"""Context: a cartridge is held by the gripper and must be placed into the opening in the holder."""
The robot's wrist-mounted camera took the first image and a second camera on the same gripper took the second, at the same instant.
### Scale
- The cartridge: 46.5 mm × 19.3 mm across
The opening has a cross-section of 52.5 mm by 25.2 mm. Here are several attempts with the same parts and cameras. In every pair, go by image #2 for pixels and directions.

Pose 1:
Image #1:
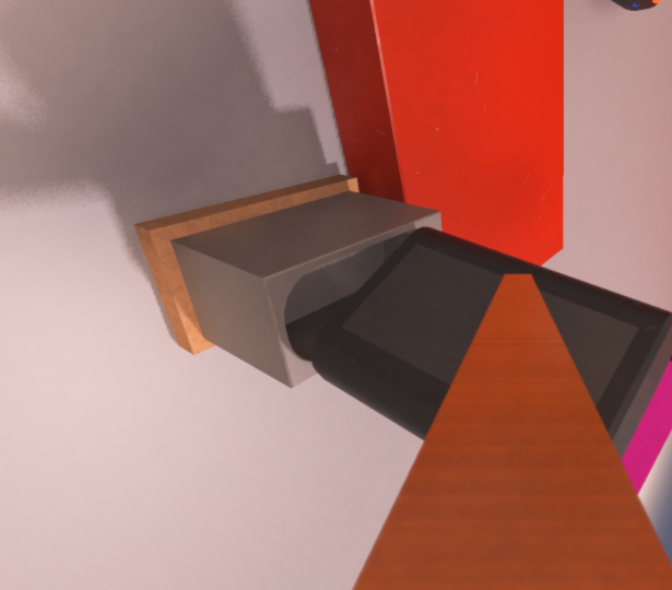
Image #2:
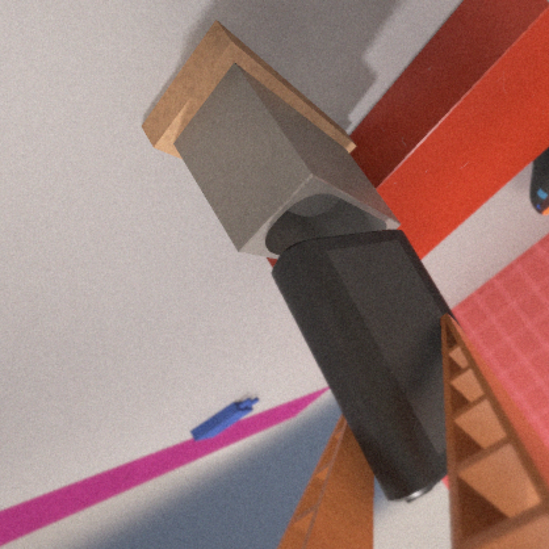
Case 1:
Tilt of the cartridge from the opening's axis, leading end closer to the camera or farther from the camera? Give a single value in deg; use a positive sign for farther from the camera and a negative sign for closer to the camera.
-2
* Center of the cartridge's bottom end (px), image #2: (342, 250)
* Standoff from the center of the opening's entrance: 7.8 mm

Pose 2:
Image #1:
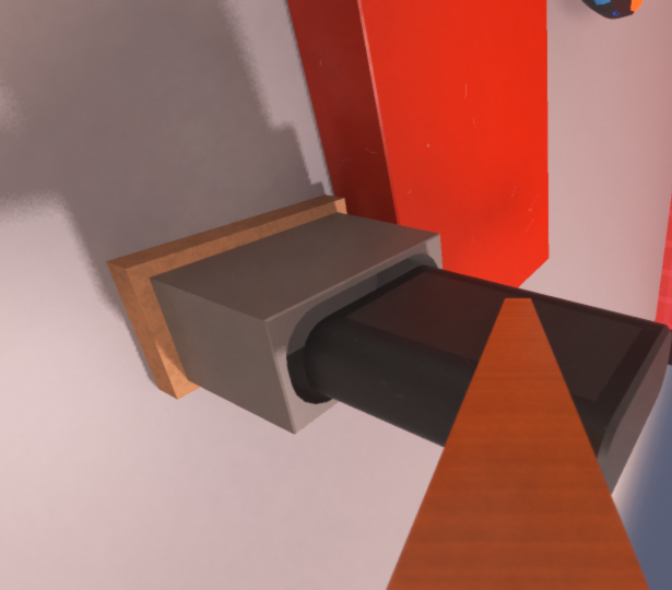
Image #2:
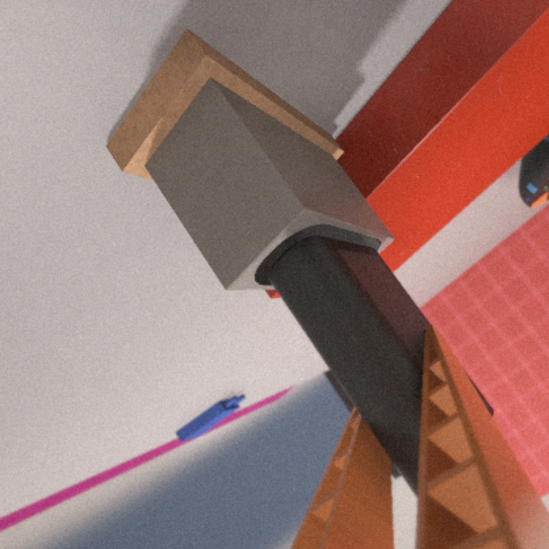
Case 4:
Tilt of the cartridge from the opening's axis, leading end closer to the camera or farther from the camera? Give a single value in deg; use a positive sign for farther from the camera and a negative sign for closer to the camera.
0
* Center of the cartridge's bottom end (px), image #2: (327, 260)
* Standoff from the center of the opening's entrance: 0.2 mm

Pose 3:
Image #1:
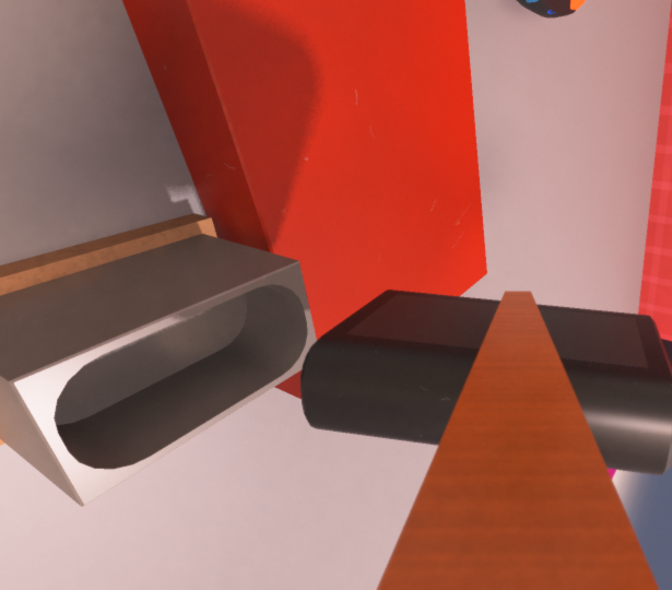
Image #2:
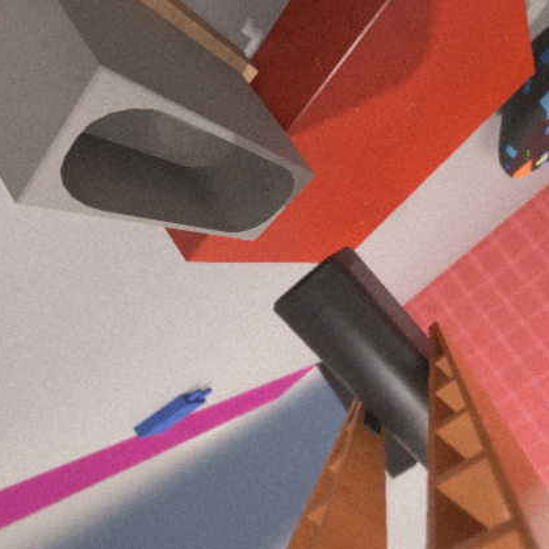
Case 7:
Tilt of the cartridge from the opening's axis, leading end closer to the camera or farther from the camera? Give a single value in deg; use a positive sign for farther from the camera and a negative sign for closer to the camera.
-19
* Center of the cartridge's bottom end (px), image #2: (315, 270)
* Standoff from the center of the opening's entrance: 24.3 mm

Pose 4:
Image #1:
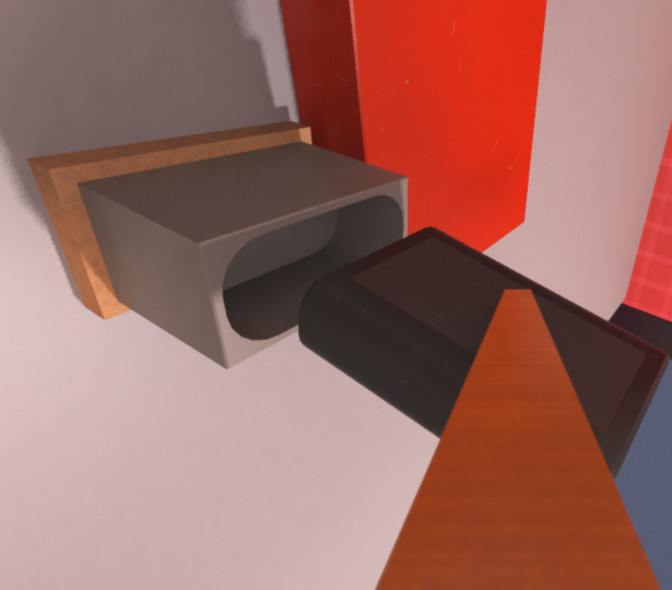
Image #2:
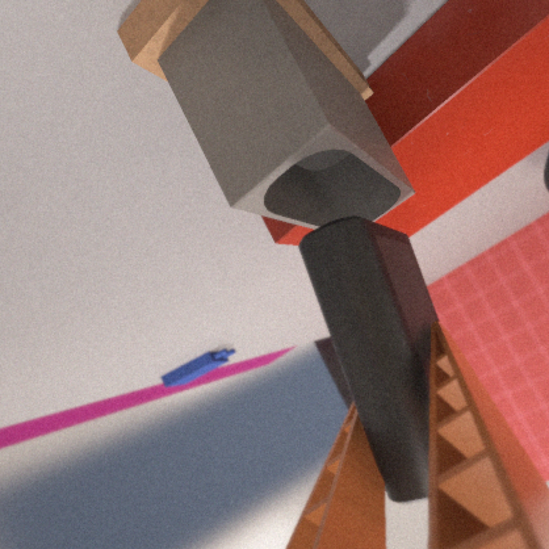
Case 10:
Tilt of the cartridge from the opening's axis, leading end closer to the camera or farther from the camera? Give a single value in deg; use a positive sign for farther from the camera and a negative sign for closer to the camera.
-4
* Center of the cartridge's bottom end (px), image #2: (359, 237)
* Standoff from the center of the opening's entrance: 10.5 mm

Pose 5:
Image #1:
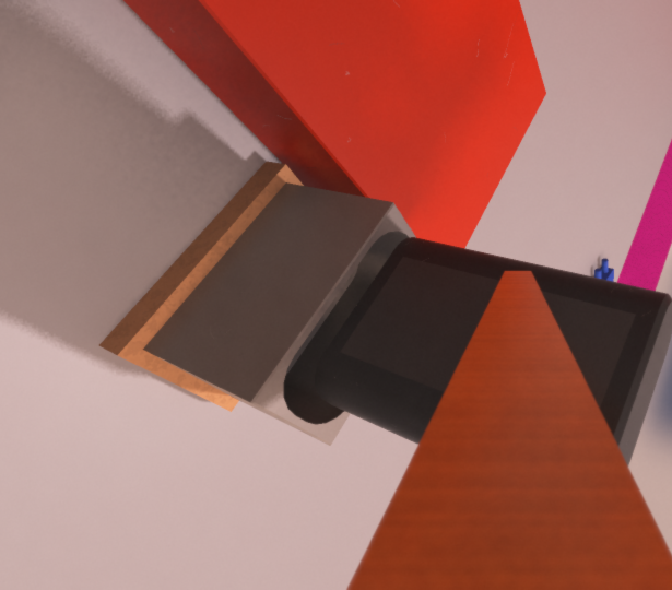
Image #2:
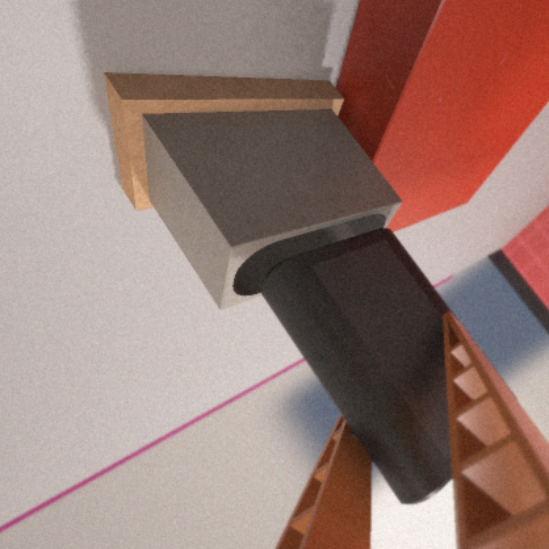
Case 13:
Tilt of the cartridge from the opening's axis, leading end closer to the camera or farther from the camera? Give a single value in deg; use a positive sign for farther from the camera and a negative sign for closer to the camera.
0
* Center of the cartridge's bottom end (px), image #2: (330, 257)
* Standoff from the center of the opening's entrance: 3.0 mm
